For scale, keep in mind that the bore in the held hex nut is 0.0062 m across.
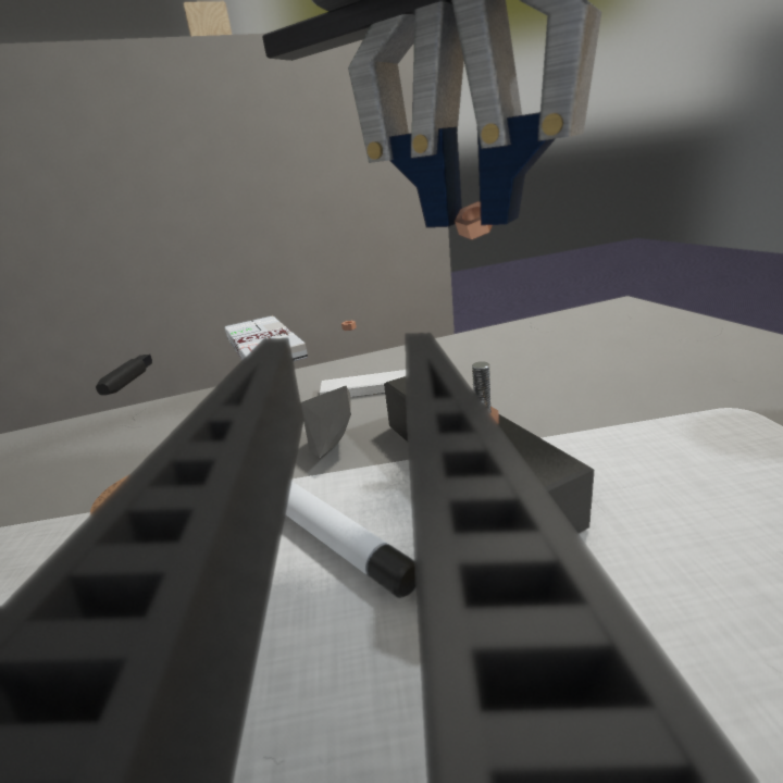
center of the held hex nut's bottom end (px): [477, 228]
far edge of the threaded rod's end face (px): [480, 361]
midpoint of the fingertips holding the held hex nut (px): [471, 222]
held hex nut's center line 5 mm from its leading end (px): [472, 213]
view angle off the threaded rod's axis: 68°
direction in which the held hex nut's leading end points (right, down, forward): [0.38, 0.58, 0.72]
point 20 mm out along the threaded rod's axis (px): [478, 305]
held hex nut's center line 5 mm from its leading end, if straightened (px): [476, 210]
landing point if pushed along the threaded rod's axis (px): [481, 360]
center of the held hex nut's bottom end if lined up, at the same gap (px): [476, 229]

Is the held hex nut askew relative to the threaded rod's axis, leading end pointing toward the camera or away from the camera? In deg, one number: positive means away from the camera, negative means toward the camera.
27

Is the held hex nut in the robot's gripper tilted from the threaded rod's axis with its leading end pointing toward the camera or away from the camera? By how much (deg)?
27° away

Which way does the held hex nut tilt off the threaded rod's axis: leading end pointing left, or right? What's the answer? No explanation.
right

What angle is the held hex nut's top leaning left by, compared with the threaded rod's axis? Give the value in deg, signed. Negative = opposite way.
13

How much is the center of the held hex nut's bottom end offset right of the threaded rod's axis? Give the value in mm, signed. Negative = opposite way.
0.2

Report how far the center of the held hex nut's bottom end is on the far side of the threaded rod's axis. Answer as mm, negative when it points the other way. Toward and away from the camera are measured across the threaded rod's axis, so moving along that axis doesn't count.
3.5

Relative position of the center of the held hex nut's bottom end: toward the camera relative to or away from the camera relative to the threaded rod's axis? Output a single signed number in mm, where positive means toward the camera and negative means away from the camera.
-3.5
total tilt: 30°
